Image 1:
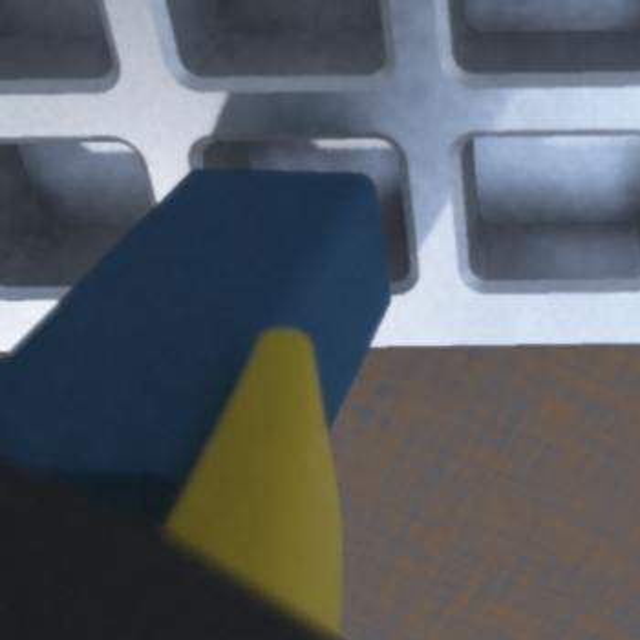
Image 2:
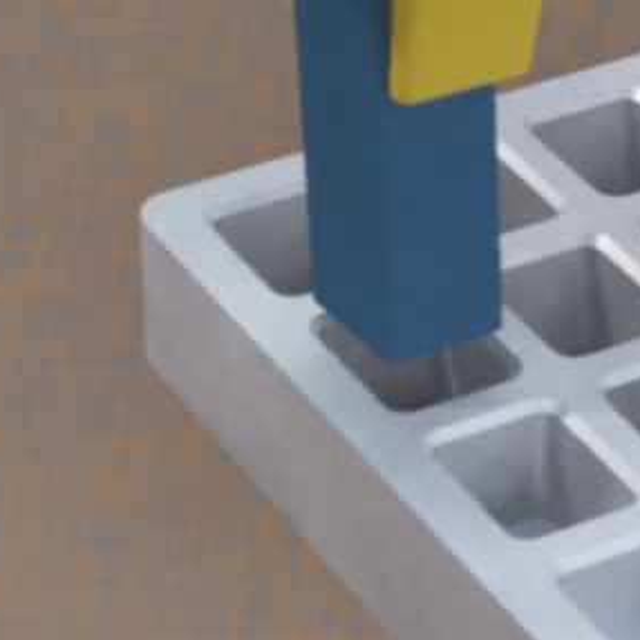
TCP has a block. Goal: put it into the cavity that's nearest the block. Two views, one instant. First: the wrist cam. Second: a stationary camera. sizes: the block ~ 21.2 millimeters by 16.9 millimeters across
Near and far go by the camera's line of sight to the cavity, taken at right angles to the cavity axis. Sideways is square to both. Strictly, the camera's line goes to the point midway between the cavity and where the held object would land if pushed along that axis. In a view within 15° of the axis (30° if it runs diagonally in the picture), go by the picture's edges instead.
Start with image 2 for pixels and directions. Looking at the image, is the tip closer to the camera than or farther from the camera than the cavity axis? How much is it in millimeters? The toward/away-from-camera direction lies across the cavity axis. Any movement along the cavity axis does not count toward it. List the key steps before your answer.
Image 2: tip at (407, 312), cavity at (414, 346)
Image 1: tip at (291, 242), cavity at (307, 219)
Let g be the gap along the axis, d the offset away from image 2's camera, and s the offset to the right in image 2
s ≈ -1.1 mm
In image 2 it looks 4.2 mm out along the axis: 0.82 g + 0.57 d = 4.2
In image 1 it looks -0.5 mm across the axis (right is positive): -1.0 d - 0.02 s = -0.5
Solving: g = 4.8 mm, d = 0.5 mm
Final answer: 0.5 mm farther
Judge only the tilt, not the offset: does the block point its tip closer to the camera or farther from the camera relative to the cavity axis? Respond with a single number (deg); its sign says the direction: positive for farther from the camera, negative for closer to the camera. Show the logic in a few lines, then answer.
If it were straight, the block would be seen about 56° from end-on
It's seen about 61° from end-on
Its tail end leans 61 - 56 = 5° farther from the camera, so its tip points closer to the camera
Final answer: -5
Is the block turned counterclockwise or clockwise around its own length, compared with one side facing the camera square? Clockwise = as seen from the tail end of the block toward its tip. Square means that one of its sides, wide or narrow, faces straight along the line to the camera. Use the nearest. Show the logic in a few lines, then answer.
Across its tip, its midline runs from (348, 331) to (465, 293)
Square to the camera, that would run from (339, 315) to (474, 309)
So it's rolled about 28° counterclockwise
Final answer: Counterclockwise
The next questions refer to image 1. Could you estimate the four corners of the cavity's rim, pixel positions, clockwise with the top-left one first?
(194, 145), (394, 142), (411, 286), (228, 289)
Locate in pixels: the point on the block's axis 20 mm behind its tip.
(227, 333)
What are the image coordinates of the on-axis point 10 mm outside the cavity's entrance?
(289, 258)
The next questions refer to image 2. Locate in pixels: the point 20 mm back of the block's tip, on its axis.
(400, 168)
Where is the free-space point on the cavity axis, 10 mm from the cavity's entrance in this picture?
(416, 280)
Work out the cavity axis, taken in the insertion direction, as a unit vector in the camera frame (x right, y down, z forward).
[-0.02, 0.76, 0.65]
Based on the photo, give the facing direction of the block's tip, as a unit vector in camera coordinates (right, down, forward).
[0.04, 0.81, 0.58]
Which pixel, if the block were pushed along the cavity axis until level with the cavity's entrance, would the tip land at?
(406, 344)
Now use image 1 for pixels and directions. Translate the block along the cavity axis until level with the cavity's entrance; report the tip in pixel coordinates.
(300, 224)
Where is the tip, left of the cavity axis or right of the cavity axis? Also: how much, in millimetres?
0.5 mm left
